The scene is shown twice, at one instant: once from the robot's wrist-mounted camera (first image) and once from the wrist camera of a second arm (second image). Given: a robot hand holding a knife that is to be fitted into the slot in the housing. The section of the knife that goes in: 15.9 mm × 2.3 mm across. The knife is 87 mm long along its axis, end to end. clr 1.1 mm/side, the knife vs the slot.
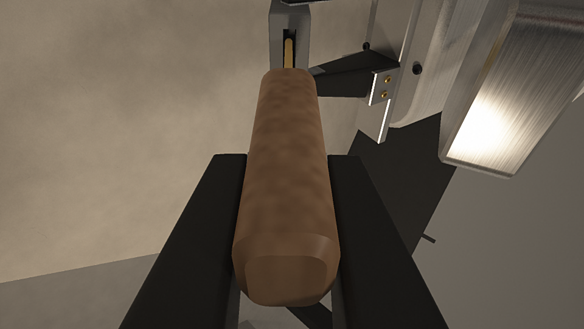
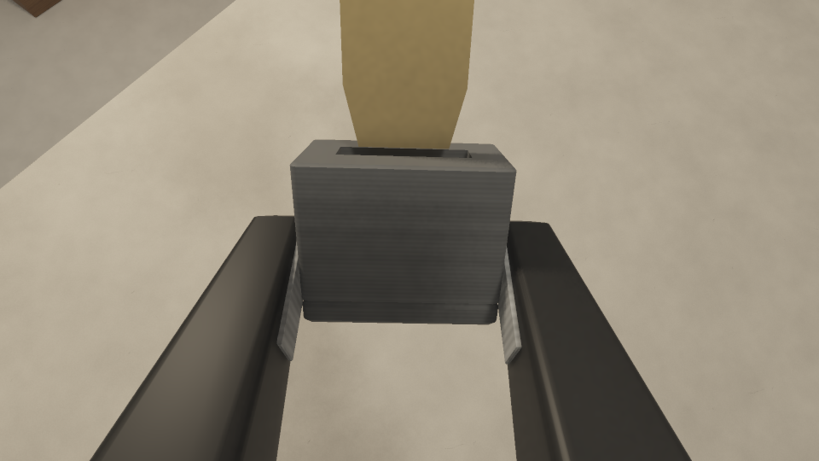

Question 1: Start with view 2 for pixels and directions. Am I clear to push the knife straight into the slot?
Yes. It's lined up and straight, so guide it straight in.
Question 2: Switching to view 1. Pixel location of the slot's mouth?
(289, 55)
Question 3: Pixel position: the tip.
(288, 55)
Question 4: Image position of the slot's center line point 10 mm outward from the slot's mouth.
(289, 65)
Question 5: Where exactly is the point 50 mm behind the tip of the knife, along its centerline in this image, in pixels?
(287, 134)
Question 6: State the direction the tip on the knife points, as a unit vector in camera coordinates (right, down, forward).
[-0.01, -0.64, 0.76]
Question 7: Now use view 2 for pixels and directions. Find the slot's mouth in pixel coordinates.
(404, 152)
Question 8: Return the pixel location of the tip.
(403, 146)
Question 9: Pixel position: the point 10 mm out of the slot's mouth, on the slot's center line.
(405, 75)
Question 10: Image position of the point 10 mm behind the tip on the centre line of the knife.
(405, 69)
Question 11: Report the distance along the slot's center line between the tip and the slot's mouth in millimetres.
0.7 mm
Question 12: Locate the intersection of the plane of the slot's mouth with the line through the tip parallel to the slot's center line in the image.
(403, 151)
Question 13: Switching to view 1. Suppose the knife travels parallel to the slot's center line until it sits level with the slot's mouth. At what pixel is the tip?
(288, 55)
